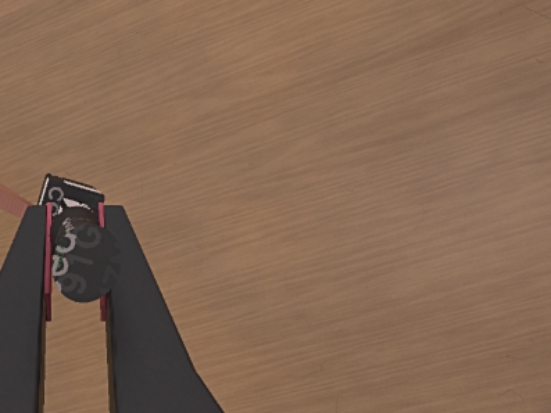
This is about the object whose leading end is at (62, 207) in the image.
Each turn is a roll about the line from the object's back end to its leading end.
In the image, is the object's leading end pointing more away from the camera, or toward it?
away

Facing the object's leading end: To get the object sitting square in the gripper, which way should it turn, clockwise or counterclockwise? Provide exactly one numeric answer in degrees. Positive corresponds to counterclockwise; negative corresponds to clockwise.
-17
